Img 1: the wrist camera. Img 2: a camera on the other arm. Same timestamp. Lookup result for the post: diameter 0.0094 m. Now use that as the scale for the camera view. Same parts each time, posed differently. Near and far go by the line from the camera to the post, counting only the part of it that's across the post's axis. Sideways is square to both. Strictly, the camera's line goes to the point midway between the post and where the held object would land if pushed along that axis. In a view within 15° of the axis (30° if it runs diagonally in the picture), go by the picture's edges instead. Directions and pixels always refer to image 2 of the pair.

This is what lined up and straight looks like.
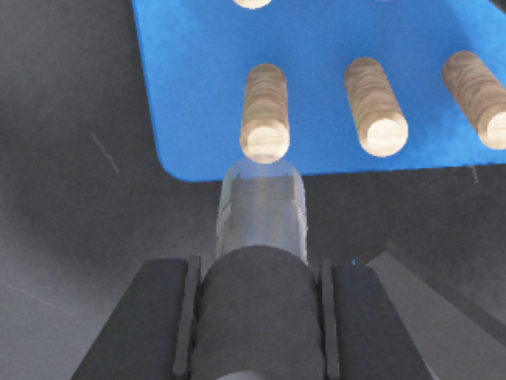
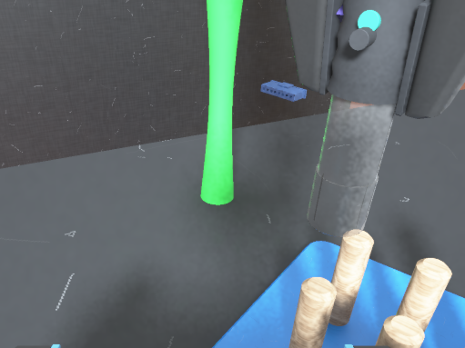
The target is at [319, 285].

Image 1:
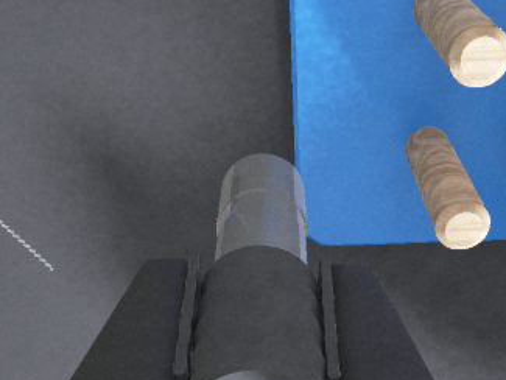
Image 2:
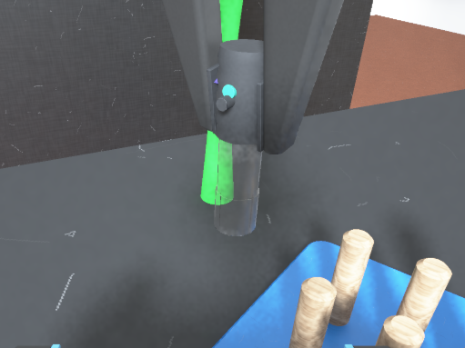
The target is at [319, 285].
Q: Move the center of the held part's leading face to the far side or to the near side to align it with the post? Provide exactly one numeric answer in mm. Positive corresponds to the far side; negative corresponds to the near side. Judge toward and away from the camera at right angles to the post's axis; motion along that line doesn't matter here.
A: -22.0
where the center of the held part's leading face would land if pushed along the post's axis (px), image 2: [234, 224]
